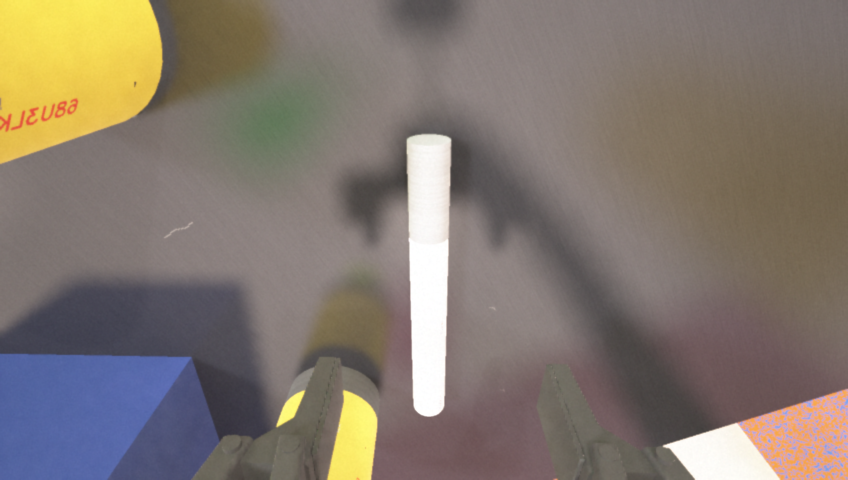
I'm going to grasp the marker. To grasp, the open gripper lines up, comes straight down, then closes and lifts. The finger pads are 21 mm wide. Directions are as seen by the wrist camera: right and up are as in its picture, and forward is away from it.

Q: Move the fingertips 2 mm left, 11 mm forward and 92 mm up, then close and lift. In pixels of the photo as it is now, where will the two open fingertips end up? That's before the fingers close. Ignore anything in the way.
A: (343, 123) and (527, 130)

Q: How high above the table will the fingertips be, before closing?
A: 3 mm

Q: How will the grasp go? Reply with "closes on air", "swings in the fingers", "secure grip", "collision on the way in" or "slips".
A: secure grip
